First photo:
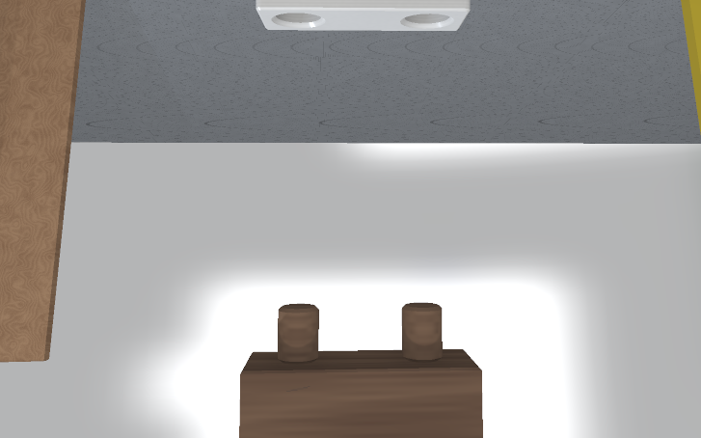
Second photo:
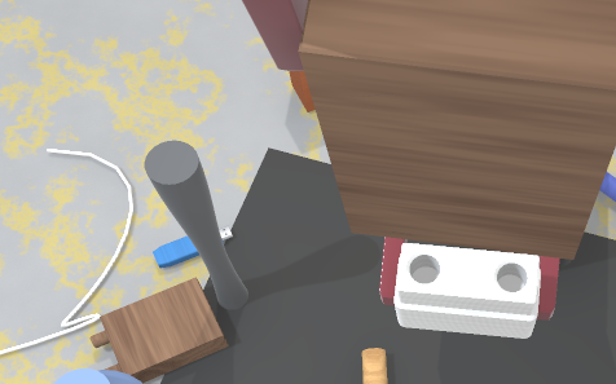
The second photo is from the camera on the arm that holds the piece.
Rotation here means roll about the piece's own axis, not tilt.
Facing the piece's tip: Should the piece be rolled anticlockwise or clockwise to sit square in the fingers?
Clockwise
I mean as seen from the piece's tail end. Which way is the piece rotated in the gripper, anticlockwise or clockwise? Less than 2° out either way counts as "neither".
Clockwise
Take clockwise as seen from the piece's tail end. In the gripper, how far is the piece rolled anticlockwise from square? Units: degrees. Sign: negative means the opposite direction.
-7
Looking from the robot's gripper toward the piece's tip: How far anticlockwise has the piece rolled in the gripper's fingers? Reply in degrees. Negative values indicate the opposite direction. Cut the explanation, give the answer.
-7
